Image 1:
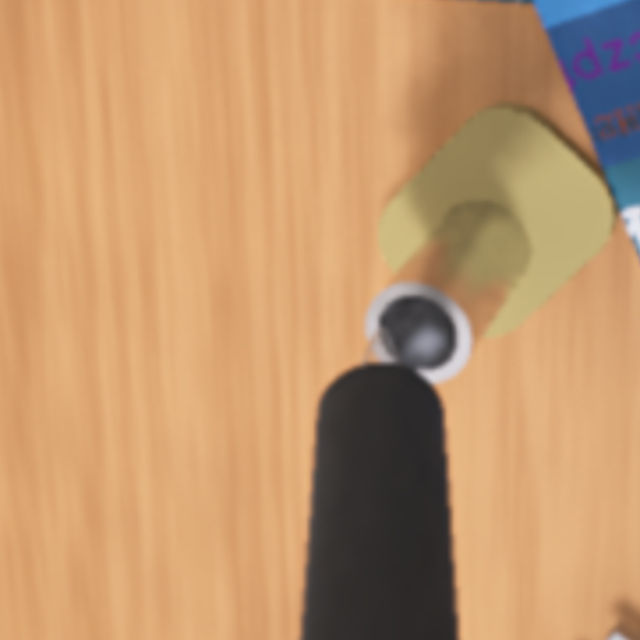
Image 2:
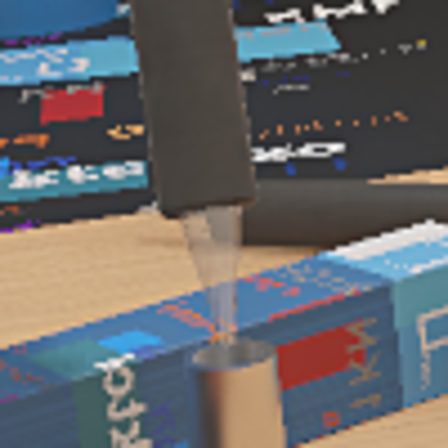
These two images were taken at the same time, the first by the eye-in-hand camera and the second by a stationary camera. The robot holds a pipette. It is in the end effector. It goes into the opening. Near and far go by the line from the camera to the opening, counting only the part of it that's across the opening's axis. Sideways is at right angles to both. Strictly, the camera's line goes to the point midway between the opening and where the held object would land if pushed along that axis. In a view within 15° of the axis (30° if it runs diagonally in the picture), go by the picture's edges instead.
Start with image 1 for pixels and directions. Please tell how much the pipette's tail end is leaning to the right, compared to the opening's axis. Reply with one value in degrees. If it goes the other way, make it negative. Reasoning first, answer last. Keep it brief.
Leading end at (381, 334)
50 mm back along its center line: (380, 540)
If it were straight, that would be at (231, 523)
The difference has a component of 128.2 px to the right
At about 8.83 px/mm, that's 128.2 / 8.83 = 14.5 mm
Its tail end leans asin(14.5 / 50) = 17° that way, so its leading end points to the left
Answer: +17
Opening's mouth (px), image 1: (417, 333)
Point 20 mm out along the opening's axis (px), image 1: (368, 399)
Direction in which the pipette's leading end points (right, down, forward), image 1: [0.00, -0.38, 0.93]
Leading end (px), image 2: (228, 345)
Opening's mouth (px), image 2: (229, 354)
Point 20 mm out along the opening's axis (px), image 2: (217, 238)
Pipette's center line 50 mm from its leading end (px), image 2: (185, 42)
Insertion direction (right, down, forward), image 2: [0.10, 0.93, 0.36]
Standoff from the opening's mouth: 3.1 mm
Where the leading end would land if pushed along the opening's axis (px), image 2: (230, 363)
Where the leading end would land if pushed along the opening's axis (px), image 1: (388, 324)
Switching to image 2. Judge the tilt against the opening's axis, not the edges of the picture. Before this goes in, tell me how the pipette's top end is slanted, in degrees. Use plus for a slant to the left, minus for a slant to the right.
+2°
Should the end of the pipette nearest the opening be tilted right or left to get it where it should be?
left
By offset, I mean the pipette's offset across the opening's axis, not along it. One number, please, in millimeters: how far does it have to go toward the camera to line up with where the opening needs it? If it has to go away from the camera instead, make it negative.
-4.5 mm
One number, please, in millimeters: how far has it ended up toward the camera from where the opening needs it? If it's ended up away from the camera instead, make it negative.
+4.5 mm
